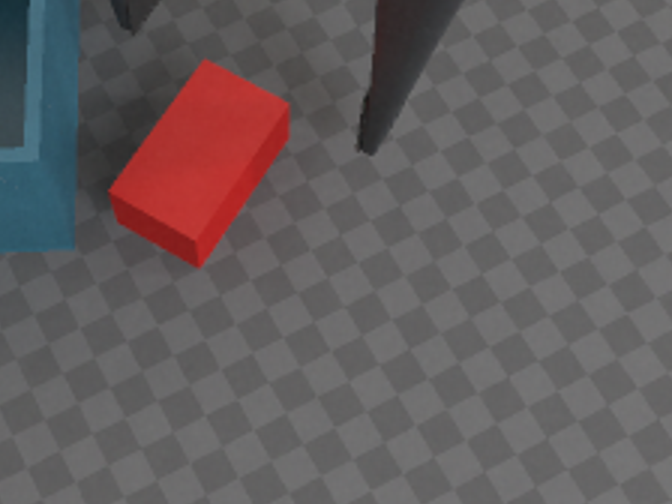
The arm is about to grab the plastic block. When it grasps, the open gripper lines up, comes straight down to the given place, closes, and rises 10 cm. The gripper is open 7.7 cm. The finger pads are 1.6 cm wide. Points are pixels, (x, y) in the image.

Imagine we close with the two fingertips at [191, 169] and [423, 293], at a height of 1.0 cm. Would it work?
No
